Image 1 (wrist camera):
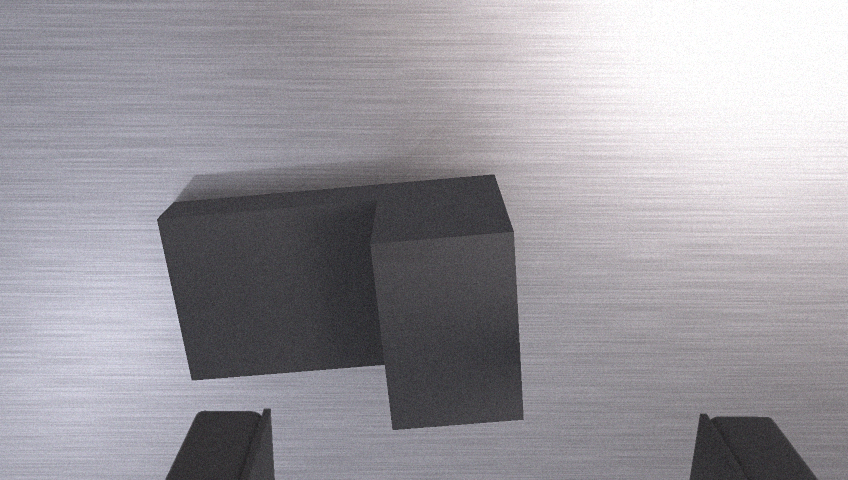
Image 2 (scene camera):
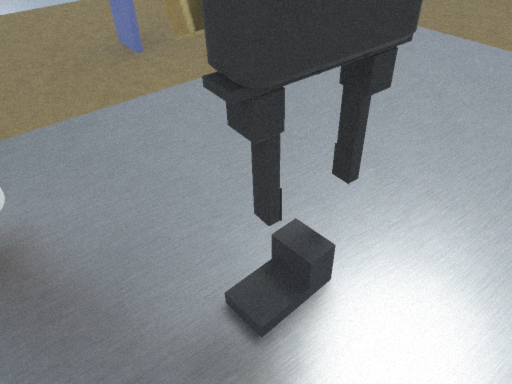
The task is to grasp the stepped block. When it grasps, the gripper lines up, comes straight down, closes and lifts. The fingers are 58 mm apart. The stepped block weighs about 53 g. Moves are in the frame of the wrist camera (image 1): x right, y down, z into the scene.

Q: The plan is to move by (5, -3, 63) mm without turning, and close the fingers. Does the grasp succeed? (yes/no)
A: yes
